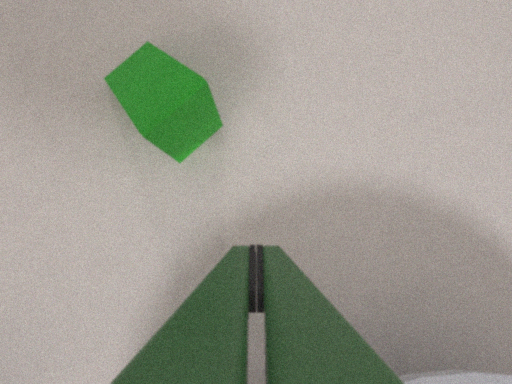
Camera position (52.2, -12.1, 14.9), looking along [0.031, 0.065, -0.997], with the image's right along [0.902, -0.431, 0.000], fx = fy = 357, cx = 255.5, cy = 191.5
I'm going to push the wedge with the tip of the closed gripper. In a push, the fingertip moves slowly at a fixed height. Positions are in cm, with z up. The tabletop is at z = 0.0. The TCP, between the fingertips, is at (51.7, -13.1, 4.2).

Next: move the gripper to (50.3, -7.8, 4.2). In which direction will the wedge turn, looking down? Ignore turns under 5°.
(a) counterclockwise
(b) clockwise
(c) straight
b

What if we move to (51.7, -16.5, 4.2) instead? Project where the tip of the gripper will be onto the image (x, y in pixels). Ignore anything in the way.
(307, 362)

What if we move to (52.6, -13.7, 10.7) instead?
(347, 331)
